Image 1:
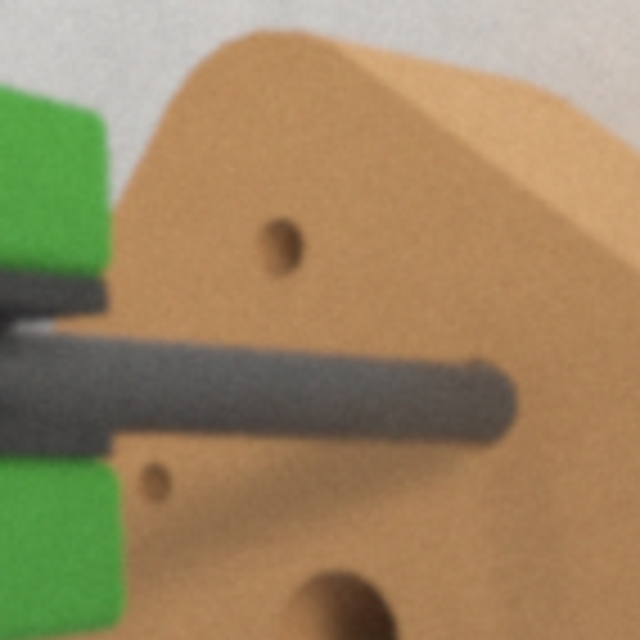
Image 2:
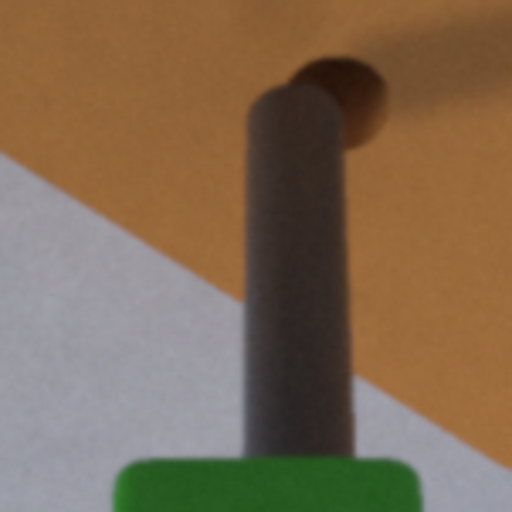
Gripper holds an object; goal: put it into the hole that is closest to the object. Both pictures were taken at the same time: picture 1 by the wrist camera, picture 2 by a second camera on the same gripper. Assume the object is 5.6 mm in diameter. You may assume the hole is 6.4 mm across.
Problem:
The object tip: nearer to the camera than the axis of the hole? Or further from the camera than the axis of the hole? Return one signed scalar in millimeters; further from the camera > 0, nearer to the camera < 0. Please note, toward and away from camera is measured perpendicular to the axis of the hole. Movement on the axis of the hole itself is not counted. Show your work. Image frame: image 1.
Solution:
Image 1: leading end at (483, 405), hole at (475, 405)
Image 2: leading end at (294, 126), hole at (336, 104)
Let g be the gap along the axis, d the offset away from image 1's camera, and s the offset downward in image 1
s ≈ 0.0 mm
In image 1 it looks -0.6 mm out along the axis: 0.54 g + 0.84 d = -0.6
In image 2 it looks -2.4 mm across the axis (right is positive): 0.99 d + 0.16 s = -2.4
Solving: g = 2.7 mm, d = -2.4 mm
So: -2.4

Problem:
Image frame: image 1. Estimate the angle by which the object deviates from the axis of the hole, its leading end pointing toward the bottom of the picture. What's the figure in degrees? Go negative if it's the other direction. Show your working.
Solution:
Leading end at (483, 405)
30 mm back along its center line: (213, 390)
If it were straight, that would be at (213, 390)
The difference has a component of 0.0 px toward the top of the picture
At about 16.98 px/mm, that's 0.0 / 16.98 = 0.0 mm
Its tail end leans asin(0.0 / 30) = 0° that way
So: 0
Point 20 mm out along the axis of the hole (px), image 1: (305, 396)
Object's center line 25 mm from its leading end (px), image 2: (298, 390)
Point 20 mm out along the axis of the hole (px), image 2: (343, 304)
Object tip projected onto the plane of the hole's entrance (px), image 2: (294, 100)
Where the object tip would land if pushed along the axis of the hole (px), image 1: (505, 406)
